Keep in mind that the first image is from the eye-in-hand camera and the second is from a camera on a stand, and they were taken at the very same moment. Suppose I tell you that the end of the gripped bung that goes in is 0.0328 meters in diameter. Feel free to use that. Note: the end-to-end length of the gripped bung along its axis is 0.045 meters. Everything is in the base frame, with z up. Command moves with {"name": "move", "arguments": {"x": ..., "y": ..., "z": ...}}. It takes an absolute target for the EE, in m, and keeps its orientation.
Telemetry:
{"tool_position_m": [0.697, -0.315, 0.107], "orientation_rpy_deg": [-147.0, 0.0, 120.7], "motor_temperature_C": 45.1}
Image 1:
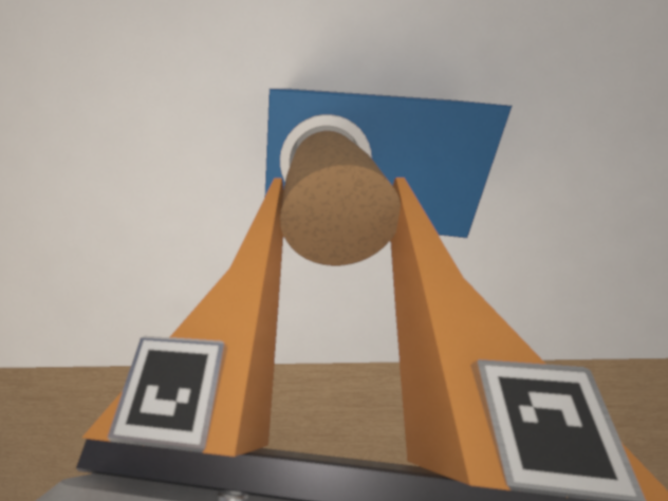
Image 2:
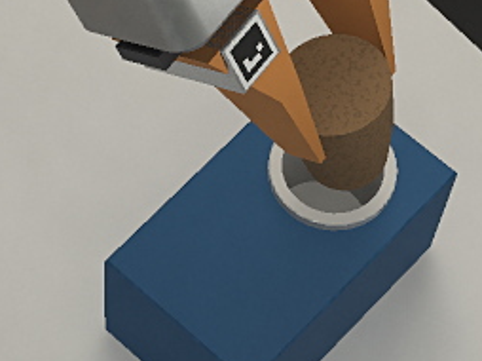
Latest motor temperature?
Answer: 45.1 C
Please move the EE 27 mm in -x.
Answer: {"name": "move", "arguments": {"x": 0.670, "y": -0.315, "z": 0.107}}
